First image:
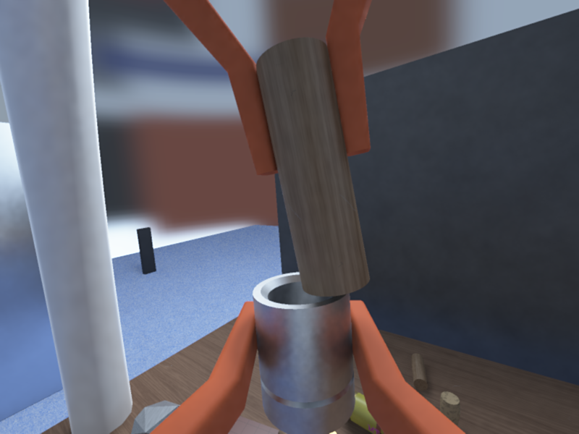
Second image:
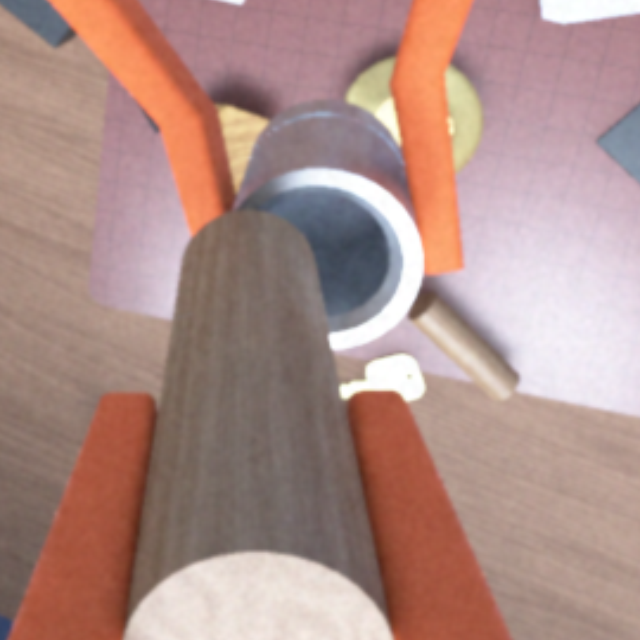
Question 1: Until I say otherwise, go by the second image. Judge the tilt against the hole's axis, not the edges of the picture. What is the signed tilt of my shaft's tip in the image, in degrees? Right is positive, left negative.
-6.9°
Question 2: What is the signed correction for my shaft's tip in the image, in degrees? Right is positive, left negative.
6.9°
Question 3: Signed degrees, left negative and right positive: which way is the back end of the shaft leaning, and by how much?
+6.9°
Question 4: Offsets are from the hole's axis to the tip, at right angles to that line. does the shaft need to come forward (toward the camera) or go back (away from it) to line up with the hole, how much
forward, 2.7 mm
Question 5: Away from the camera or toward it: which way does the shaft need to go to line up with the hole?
toward
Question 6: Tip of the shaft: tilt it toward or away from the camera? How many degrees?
Toward, 3.2°
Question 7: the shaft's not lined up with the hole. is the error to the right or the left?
to the left
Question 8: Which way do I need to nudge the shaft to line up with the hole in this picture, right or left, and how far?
Right, 9.0 mm
